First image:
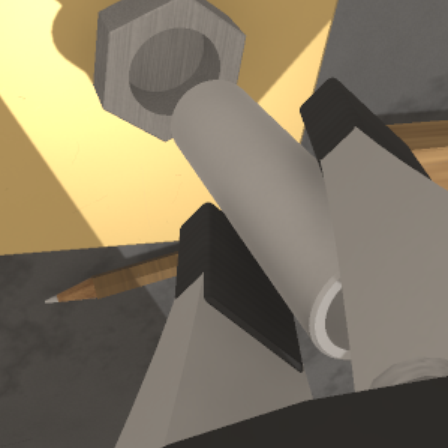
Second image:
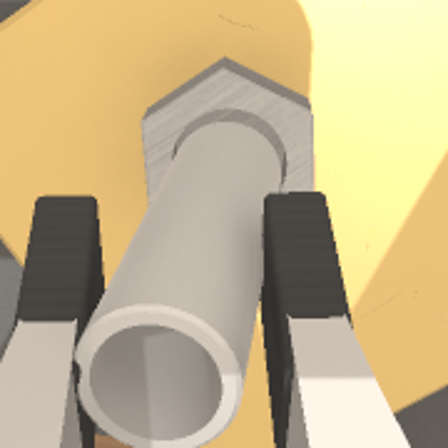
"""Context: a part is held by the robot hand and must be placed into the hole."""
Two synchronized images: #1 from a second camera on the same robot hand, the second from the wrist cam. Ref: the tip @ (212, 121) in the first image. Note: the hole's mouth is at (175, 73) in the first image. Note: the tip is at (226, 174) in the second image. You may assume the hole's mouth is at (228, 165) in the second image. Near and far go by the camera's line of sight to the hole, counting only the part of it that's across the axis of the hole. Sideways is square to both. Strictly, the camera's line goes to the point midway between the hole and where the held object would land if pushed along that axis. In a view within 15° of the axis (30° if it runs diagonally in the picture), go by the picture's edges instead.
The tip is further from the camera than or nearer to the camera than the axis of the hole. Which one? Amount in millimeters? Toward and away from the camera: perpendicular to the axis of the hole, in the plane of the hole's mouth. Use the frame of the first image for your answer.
Further, 3.4 mm
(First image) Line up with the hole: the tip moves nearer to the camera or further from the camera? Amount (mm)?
Nearer, 3.4 mm
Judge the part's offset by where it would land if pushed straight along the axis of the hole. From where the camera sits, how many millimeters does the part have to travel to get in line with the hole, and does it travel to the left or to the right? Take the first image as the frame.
1.1 mm, to the left
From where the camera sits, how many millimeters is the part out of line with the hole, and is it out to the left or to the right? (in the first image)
1.1 mm, to the right
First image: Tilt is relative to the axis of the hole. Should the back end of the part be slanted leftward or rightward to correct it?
It should be slanted leftward.
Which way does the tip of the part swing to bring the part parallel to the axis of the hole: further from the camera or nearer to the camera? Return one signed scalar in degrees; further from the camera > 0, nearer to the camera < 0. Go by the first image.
-5.2
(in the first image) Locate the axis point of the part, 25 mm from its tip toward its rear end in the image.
(260, 177)
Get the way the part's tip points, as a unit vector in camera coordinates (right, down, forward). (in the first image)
[-0.32, -0.47, 0.83]
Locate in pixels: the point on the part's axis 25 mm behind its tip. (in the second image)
(205, 236)
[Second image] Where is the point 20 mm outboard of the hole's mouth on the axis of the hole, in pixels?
(226, 199)
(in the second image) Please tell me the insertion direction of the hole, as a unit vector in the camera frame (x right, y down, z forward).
[0.07, -0.33, 0.94]
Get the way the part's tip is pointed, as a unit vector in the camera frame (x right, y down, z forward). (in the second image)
[0.16, -0.39, 0.91]
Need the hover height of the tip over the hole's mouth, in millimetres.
17.7 mm
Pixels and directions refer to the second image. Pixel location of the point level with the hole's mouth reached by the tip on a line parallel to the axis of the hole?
(229, 146)
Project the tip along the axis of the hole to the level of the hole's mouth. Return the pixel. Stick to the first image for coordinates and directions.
(186, 81)
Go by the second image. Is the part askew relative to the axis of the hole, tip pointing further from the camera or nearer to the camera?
Nearer
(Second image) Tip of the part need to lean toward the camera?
No
